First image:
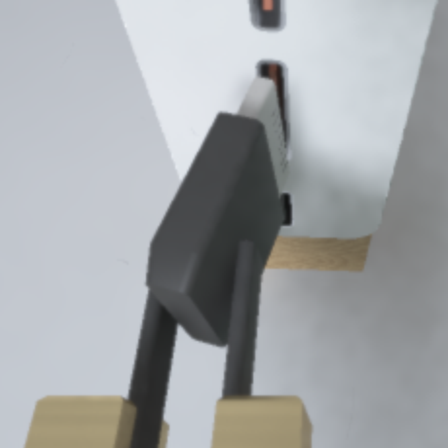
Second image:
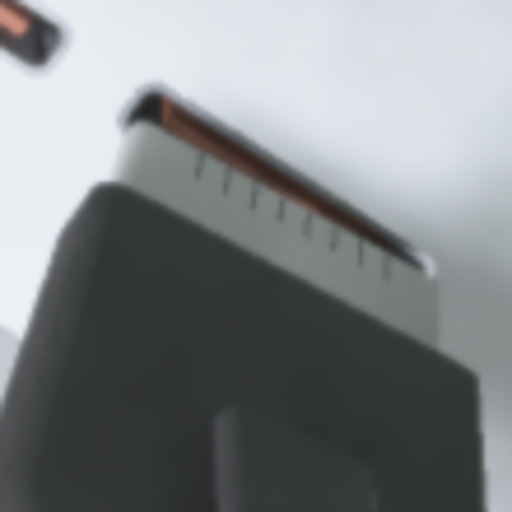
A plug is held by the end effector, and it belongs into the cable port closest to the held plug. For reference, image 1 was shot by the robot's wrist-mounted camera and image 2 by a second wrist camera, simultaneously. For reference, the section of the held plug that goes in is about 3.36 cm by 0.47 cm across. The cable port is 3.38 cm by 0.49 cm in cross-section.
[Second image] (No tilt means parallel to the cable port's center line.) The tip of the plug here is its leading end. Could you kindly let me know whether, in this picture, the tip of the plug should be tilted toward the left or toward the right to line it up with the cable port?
The tip should be tilted toward the left.
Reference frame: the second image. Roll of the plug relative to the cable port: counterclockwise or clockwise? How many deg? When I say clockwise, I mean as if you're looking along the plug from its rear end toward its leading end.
Counterclockwise, 4°
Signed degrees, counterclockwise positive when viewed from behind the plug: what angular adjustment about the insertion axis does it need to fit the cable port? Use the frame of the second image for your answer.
-4
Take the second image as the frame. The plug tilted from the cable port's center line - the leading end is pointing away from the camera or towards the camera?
Towards
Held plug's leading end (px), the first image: x=274, y=130
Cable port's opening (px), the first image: x=275, y=116
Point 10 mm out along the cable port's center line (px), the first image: x=272, y=151
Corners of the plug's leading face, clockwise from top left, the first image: x=252, y=74, x=274, y=79, x=290, y=174, x=273, y=170
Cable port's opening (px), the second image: x=279, y=197
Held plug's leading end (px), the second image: x=282, y=217
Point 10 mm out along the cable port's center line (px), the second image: x=287, y=248
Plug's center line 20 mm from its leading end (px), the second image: x=262, y=378
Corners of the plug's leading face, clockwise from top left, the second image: x=139, y=116, x=445, y=283, x=415, y=311, x=114, y=149
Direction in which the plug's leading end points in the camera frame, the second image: [0.14, -0.57, 0.81]
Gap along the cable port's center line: 4.1 mm
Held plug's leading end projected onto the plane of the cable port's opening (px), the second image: x=279, y=197
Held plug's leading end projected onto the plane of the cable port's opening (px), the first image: x=275, y=116
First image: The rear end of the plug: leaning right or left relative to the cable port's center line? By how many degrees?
Left, 15°
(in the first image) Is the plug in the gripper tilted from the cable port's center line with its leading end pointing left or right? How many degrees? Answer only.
Right, 15°
